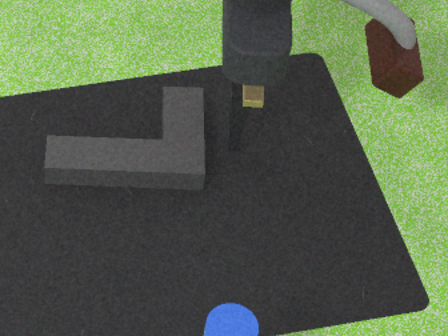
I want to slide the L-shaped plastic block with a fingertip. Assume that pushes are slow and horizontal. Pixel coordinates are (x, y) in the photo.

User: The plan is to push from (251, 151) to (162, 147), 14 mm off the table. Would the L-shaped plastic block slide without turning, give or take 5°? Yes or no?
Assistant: Yes
